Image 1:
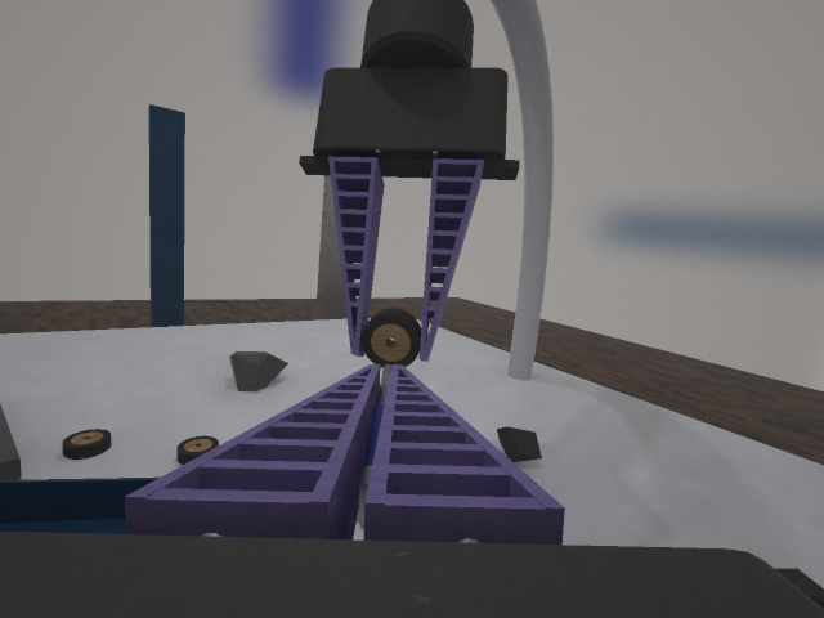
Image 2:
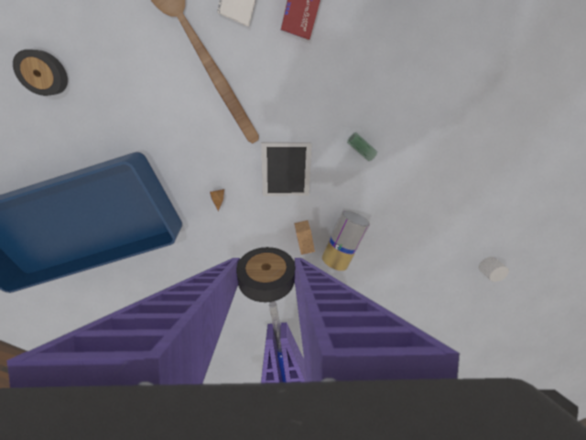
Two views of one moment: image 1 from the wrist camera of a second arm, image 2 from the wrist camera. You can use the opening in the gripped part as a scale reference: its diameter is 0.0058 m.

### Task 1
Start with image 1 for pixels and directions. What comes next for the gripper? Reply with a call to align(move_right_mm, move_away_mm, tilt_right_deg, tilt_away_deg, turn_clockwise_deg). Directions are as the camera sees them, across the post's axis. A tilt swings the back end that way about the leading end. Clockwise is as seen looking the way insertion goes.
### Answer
align(0.7, 4.8, -6, 6, 0)
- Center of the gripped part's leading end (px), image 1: (390, 343)
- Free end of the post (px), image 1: (388, 369)
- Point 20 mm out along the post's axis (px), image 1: (390, 355)
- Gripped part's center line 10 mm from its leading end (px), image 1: (393, 336)
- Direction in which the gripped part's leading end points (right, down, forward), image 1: [-0.11, 0.30, -0.95]
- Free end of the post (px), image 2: (272, 304)
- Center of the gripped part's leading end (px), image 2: (266, 279)
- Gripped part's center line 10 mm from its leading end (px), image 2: (266, 267)
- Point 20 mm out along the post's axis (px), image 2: (268, 281)
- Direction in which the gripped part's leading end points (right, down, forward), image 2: [-0.03, 0.80, 0.60]
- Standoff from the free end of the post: 26.2 mm
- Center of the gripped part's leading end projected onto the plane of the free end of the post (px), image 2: (272, 310)
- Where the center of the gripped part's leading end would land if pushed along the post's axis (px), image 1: (388, 359)
